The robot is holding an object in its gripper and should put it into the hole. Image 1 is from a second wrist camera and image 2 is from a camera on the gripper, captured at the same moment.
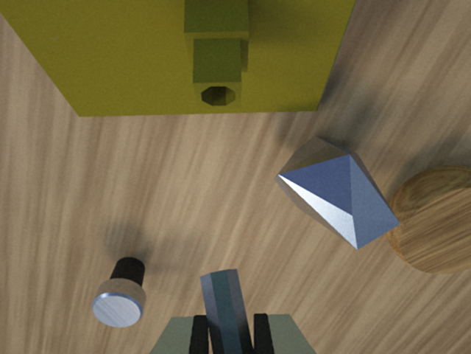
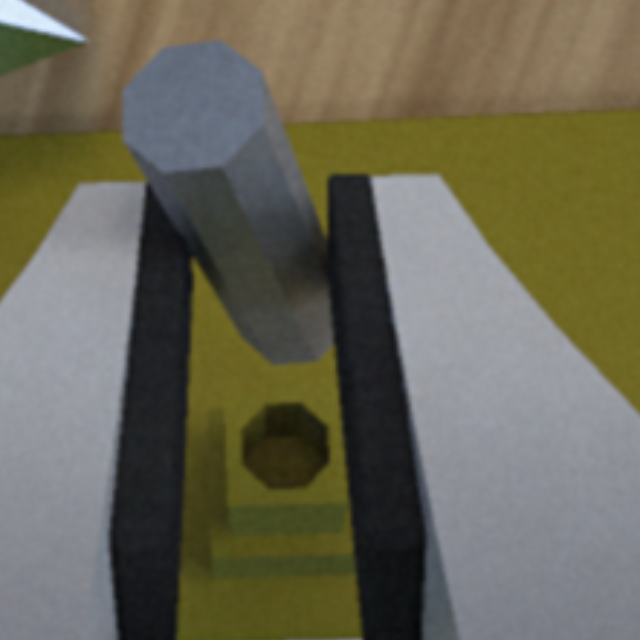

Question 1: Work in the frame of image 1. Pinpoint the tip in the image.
[218, 273]
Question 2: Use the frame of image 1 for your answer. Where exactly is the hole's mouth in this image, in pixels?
[218, 96]
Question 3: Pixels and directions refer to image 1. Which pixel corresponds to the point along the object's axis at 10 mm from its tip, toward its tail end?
[229, 331]
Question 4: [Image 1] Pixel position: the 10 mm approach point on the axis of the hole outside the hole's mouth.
[218, 135]
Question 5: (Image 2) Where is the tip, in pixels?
[293, 312]
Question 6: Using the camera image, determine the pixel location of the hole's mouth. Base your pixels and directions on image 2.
[285, 445]
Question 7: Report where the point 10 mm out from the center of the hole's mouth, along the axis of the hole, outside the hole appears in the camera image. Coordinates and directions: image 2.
[286, 412]
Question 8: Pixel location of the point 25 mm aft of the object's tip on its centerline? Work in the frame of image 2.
[208, 138]
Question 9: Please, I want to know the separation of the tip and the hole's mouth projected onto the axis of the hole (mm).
40 mm
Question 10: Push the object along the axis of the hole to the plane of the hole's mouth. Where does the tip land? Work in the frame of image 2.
[288, 472]
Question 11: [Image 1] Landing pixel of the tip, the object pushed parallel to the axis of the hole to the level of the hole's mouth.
[217, 90]
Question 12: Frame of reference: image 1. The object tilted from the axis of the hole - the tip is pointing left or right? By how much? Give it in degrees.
Left, 10.4 degrees
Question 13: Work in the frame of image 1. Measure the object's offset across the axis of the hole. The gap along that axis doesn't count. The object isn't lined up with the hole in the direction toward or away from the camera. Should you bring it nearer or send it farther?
Farther
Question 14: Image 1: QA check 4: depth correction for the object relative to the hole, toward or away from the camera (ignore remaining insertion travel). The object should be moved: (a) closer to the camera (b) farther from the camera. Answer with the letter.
b
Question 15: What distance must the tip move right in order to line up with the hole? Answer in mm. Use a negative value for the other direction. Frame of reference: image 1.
0
